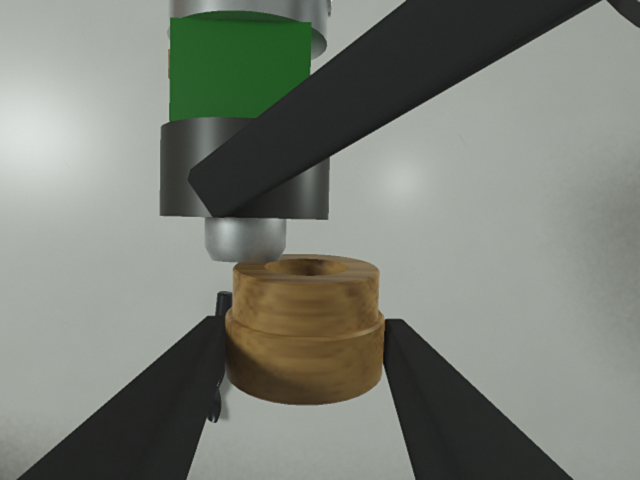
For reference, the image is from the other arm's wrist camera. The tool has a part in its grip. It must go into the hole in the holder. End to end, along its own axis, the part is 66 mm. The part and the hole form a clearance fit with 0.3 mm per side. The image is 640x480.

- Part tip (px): (245, 259)
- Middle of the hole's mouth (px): (306, 266)
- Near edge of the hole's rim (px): (309, 275)
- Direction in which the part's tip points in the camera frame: [-0.02, 1.00, 0.04]
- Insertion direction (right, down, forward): [-0.03, 0.99, 0.15]
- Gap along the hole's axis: 1.0 mm
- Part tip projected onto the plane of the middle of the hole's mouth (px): (245, 264)
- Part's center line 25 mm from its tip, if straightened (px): (245, 145)

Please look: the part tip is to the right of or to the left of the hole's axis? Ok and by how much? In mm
Left, 13.5 mm

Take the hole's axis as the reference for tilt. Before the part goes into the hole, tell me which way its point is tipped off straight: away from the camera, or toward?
Toward

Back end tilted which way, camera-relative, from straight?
Away from the camera.
